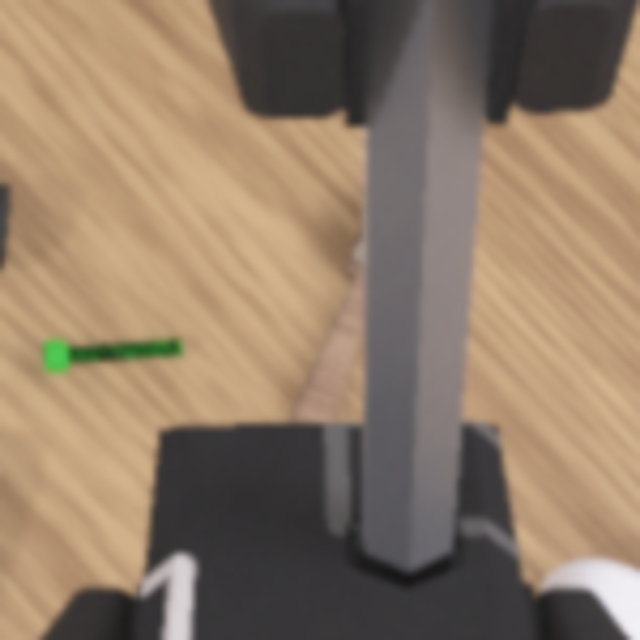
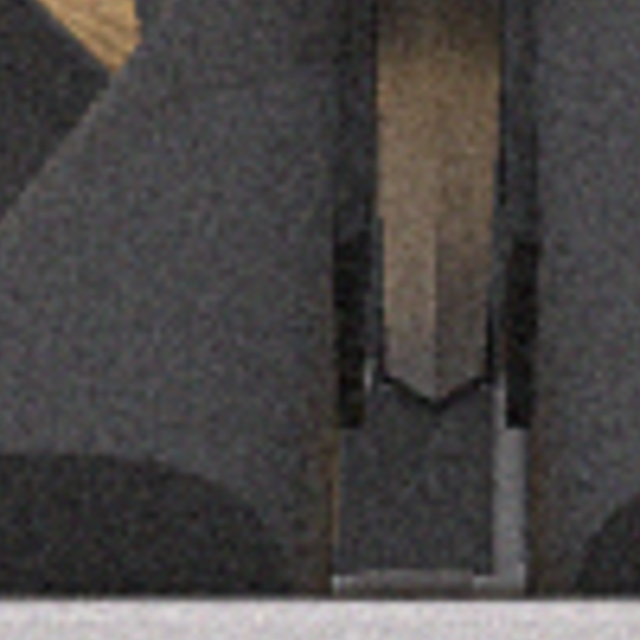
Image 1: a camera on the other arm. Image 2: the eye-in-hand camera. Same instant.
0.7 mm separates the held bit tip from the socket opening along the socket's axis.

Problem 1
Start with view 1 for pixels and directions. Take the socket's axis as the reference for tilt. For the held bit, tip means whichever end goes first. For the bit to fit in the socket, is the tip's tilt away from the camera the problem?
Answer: Yes

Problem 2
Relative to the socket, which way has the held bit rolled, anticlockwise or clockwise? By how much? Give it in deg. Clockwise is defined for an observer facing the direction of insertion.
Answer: 0 degrees
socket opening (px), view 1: x=404, y=542
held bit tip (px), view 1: x=406, y=534
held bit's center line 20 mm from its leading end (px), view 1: x=414, y=323
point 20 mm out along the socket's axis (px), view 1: x=414, y=288
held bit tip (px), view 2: x=435, y=347
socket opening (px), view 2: x=437, y=347
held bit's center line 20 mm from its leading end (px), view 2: x=436, y=204
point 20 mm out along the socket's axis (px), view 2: x=432, y=282
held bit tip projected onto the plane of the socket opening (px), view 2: x=435, y=349
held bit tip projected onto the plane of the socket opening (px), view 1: x=406, y=541

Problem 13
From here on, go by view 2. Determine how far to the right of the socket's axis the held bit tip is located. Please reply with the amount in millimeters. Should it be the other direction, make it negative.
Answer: -0.1
